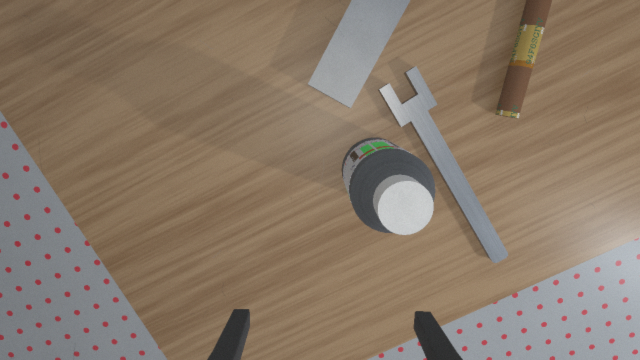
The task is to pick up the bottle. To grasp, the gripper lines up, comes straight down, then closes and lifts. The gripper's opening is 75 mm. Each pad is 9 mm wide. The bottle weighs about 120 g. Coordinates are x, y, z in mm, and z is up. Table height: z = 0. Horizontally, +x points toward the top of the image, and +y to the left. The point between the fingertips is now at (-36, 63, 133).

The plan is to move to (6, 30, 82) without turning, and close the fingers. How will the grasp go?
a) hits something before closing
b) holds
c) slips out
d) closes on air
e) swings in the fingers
b

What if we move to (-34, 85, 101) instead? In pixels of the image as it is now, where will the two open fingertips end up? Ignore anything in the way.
(219, 281) and (358, 283)

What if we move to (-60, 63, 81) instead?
(265, 306) and (390, 307)

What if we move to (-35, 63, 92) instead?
(261, 276) and (395, 278)

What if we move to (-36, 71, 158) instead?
(221, 353) and (411, 355)

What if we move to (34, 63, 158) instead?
(230, 180) and (441, 184)

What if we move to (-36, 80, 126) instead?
(217, 310) and (376, 312)

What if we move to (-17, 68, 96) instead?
(250, 248) and (389, 250)
